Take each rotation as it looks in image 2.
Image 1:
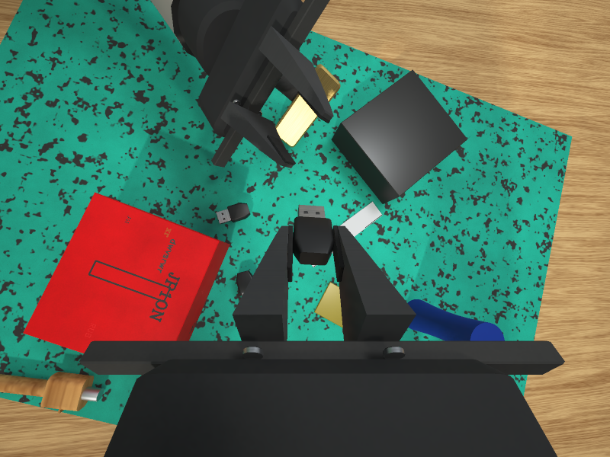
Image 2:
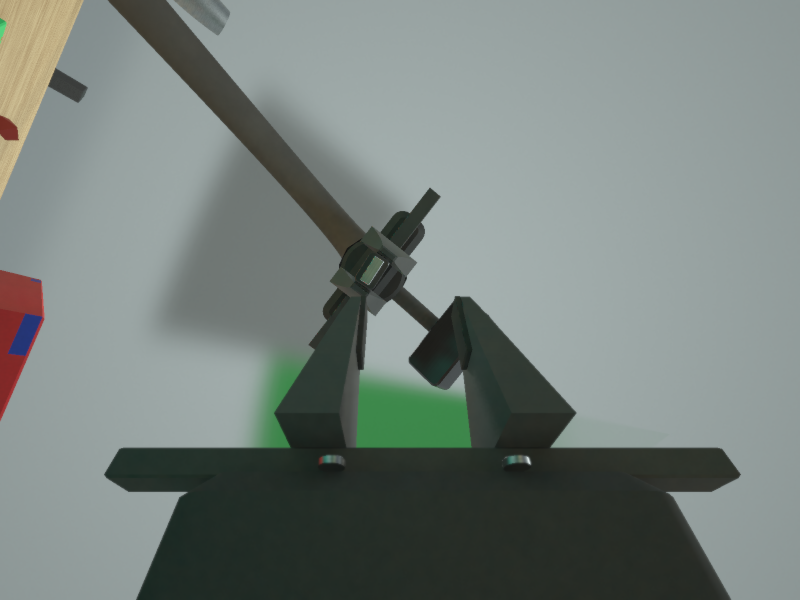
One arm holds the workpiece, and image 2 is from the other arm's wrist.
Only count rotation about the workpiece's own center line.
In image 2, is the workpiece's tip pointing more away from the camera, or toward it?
toward
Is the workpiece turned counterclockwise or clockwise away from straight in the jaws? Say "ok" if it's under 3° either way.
counterclockwise
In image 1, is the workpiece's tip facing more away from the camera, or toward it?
away
